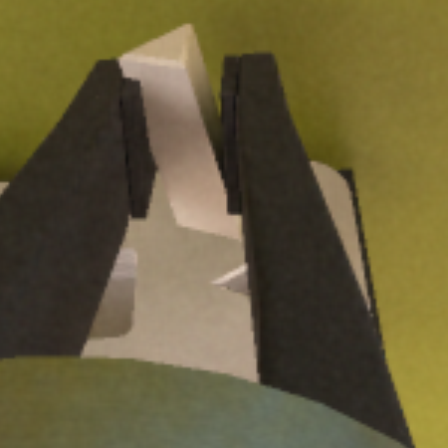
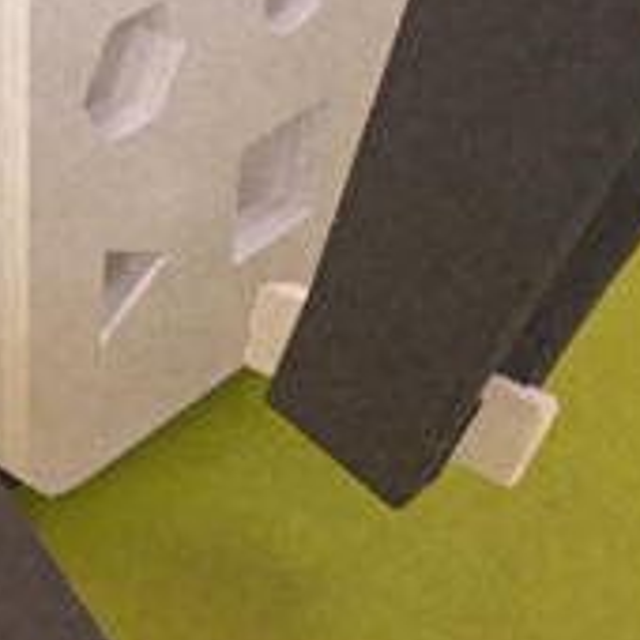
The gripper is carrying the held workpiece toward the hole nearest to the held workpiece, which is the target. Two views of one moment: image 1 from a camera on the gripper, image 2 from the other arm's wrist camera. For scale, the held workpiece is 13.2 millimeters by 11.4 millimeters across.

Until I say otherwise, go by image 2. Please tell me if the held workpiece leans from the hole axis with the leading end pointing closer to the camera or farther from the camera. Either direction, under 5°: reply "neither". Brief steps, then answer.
If it were straight, the held workpiece would be seen about 63° from end-on
It's seen about 74° from end-on
Its tail end leans 74 - 63 = 11° farther from the camera, so its leading end points closer to the camera
So: Closer
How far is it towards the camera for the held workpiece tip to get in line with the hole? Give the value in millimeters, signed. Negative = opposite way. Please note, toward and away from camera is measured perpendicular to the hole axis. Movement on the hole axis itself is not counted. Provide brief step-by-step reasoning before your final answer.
Image 2: leading end at (263,309), hole at (126,282)
Image 1: leading end at (221,220), hole at (261,278)
Let g be the gap along the axis, d the offset away from image 2's camera, and s the offset downward in image 2
s ≈ -5.2 mm
In image 2 it looks 17.0 mm out along the axis: 0.86 g + 0.51 d + 0.01 s = 17.0
In image 1 it looks -6.2 mm across the axis (right is positive): -0.73 d + 0.69 s = -6.2
Solving: g = 17.7 mm, d = 3.6 mm
So: 3.6
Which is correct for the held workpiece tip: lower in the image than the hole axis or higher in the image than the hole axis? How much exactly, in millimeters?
5.2 mm higher
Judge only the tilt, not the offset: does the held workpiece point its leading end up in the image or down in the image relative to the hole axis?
Down
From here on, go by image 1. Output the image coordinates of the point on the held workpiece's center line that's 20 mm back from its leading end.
(192,130)
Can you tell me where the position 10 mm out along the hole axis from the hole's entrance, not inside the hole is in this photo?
(258,241)
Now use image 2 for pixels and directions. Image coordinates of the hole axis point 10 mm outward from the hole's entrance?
(185,313)
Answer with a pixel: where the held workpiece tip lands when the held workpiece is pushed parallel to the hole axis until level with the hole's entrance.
(157,254)
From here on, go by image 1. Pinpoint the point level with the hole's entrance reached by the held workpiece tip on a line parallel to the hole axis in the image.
(228,287)
